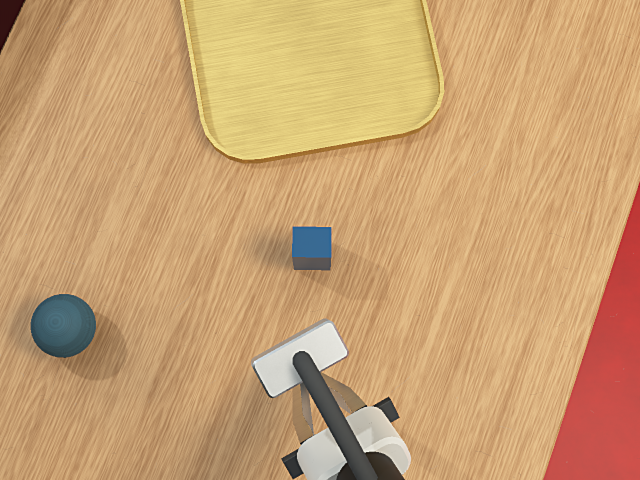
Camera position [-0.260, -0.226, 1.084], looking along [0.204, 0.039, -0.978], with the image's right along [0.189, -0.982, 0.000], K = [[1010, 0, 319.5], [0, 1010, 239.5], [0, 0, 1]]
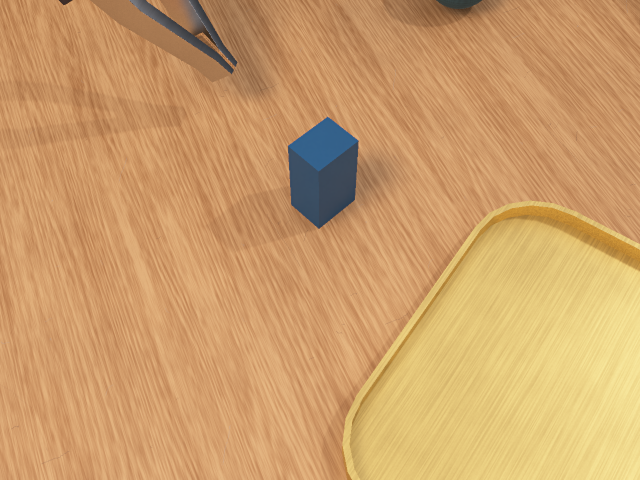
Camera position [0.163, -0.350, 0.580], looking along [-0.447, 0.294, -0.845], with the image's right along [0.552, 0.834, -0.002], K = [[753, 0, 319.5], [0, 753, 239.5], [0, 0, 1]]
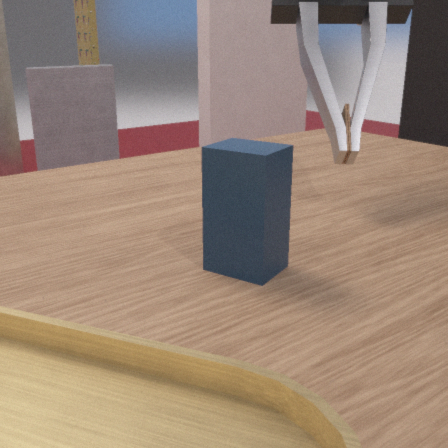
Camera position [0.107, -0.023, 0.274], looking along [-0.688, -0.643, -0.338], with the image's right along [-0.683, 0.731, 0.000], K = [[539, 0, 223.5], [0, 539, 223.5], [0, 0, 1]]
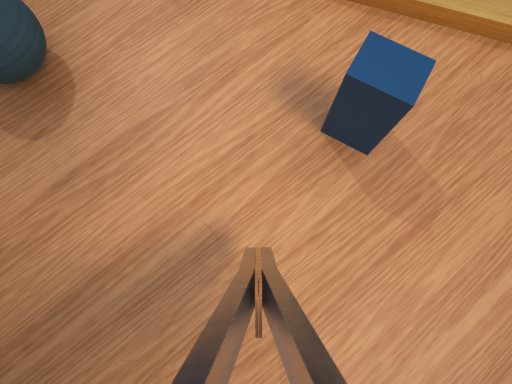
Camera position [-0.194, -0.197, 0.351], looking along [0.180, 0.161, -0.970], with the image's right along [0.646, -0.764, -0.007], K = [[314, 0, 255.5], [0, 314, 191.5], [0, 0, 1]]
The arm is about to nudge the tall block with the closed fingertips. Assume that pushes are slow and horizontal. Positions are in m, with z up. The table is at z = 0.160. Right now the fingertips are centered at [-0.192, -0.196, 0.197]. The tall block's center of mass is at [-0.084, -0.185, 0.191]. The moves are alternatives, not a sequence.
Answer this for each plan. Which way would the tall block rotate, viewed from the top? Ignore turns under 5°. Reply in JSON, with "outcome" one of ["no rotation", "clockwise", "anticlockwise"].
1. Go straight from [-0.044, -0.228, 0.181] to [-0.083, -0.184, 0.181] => {"outcome": "anticlockwise"}
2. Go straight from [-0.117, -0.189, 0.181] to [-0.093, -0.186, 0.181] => {"outcome": "no rotation"}
